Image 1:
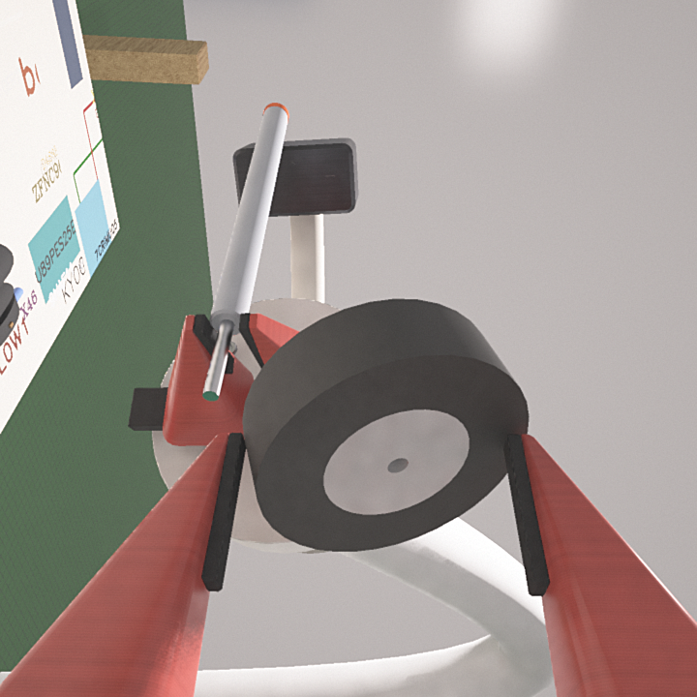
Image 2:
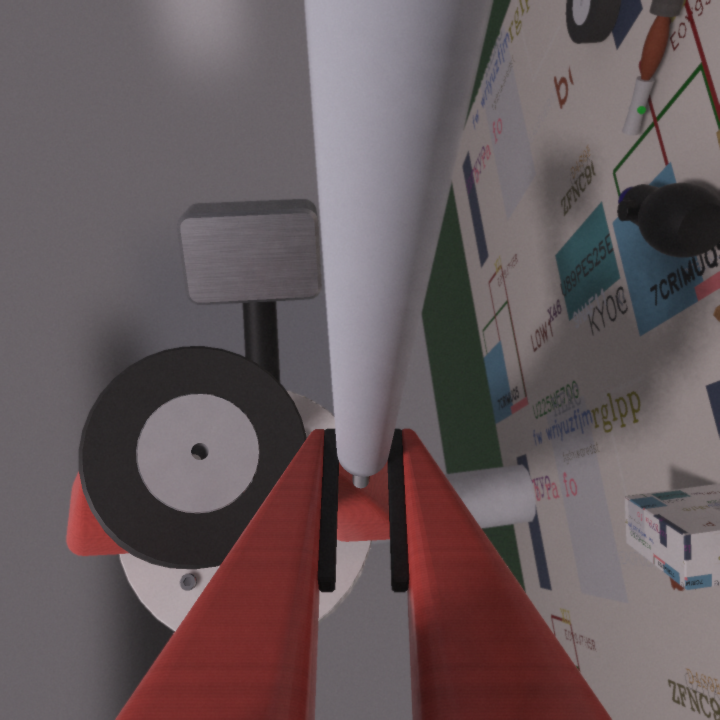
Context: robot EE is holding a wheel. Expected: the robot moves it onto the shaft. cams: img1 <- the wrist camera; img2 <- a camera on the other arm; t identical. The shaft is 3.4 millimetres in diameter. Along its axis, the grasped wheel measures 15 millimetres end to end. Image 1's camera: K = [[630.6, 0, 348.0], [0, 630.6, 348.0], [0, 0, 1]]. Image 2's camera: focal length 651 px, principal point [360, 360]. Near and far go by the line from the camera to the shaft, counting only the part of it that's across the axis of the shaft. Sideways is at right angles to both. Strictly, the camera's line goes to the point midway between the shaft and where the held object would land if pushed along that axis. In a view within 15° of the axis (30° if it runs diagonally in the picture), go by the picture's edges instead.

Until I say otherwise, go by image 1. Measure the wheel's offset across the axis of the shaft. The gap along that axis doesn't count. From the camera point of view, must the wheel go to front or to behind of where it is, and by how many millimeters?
To behind, 15 mm
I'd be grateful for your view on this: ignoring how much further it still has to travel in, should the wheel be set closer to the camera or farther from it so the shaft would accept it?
farther
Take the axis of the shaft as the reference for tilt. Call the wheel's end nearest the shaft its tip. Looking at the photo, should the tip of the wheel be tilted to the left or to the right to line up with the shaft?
To the right.
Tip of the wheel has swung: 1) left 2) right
1
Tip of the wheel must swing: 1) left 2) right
2
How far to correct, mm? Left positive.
31 mm
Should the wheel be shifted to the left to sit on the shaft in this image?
Yes
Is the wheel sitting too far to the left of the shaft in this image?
No
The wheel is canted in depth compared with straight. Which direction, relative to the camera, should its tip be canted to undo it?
Toward the camera
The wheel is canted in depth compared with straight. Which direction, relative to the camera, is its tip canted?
Away from the camera
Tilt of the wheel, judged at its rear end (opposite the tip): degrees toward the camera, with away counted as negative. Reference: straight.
9°
